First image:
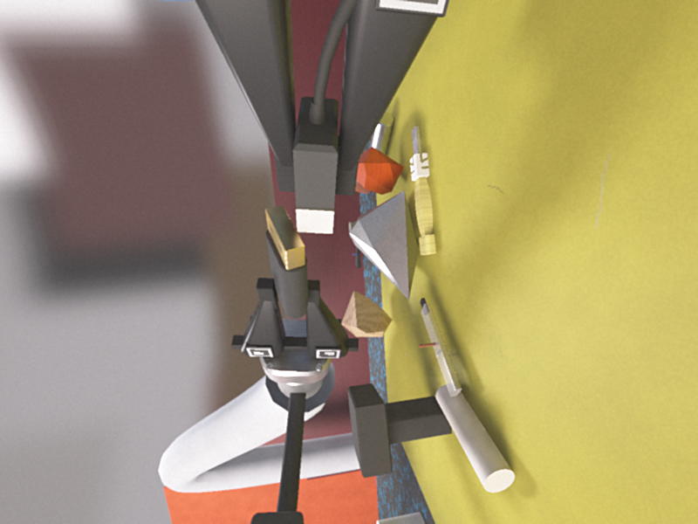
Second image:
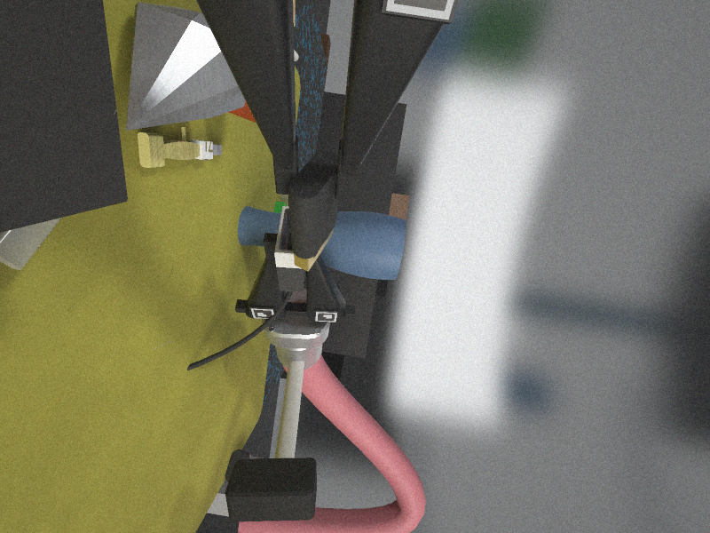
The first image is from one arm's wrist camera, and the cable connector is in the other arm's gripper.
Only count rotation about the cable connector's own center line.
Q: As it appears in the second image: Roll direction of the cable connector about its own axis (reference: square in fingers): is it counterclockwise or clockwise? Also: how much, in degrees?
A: clockwise, 25°

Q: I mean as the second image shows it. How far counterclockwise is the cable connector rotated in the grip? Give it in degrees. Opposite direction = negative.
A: -25

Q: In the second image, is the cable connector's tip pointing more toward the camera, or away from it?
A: away
